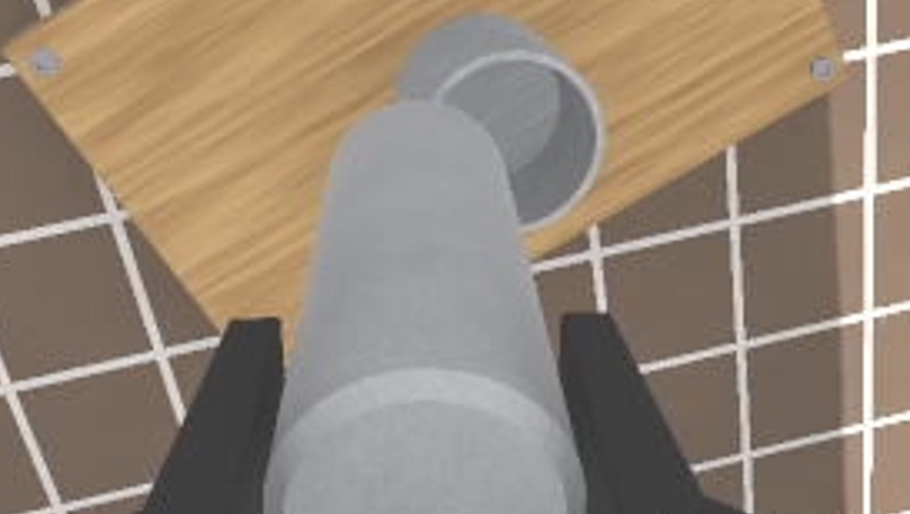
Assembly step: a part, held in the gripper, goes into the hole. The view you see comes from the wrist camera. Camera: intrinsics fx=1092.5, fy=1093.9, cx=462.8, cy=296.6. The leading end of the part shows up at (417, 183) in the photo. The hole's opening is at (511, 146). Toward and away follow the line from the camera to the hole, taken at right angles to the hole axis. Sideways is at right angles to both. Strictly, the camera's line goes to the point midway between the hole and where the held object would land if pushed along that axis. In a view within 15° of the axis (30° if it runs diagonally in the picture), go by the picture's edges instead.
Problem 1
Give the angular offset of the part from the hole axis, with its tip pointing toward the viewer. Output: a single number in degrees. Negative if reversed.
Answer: -4

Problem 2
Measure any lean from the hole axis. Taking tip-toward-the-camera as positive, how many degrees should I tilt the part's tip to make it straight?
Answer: 4 degrees

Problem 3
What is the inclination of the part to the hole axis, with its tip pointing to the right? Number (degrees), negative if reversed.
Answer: 6

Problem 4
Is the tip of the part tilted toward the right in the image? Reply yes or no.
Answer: yes
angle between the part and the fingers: 0°
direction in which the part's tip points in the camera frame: [-0.05, -0.42, 0.91]
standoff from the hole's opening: 6 mm
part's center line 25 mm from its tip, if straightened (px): (441, 241)
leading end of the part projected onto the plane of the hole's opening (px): (412, 171)
